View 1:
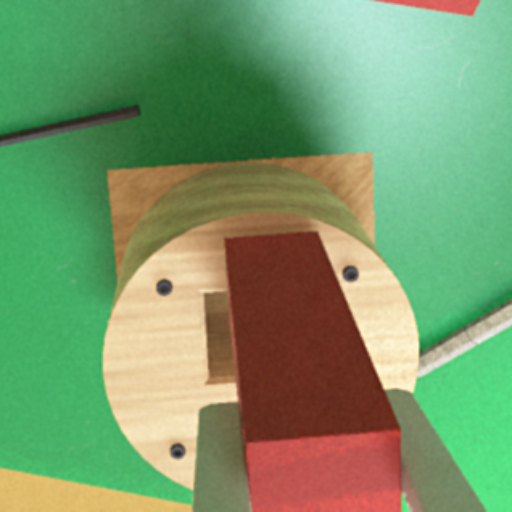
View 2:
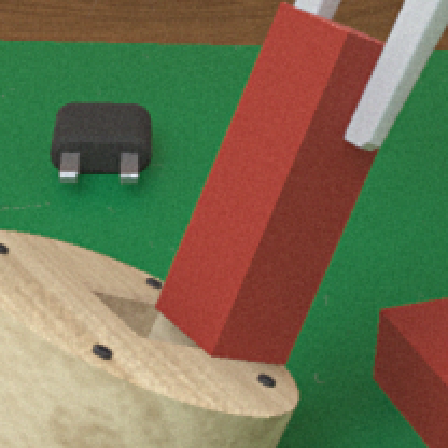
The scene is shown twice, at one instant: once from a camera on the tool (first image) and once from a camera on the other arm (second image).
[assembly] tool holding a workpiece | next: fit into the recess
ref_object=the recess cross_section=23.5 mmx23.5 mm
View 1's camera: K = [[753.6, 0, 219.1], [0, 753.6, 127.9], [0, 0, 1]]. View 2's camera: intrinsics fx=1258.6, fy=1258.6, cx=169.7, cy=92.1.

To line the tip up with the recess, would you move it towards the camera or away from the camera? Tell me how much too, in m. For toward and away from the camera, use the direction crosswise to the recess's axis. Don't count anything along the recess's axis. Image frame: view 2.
towards, 0.0064 m
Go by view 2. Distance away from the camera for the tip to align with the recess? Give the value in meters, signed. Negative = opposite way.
-0.0064
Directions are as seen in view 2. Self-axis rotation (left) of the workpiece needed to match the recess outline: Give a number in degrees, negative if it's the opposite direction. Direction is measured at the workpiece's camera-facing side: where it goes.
0
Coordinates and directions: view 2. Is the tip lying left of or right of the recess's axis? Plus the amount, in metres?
right, 0.0152 m
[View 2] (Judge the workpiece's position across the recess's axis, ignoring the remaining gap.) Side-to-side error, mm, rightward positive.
15.2 mm
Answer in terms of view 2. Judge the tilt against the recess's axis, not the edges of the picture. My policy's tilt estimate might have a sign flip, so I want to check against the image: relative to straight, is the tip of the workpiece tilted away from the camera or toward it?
The tip is tilted away from the camera.
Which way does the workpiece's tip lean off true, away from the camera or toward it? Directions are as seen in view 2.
Away
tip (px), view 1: [273, 276]
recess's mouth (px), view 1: [252, 334]
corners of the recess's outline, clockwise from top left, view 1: [202, 294], [296, 287], [300, 373], [208, 380]
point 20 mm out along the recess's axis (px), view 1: [259, 376]
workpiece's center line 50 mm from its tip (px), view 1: [301, 399]
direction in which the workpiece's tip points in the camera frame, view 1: [-0.04, -0.26, 0.97]
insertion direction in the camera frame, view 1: [-0.04, -0.21, 0.98]
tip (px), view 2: [219, 336]
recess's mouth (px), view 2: [153, 317]
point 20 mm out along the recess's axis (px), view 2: [190, 237]
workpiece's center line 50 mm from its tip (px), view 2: [304, 135]
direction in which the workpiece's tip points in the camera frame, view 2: [-0.37, 0.92, 0.13]
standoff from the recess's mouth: 0.0008 m
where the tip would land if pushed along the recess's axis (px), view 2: [217, 339]
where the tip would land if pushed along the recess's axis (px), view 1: [272, 275]
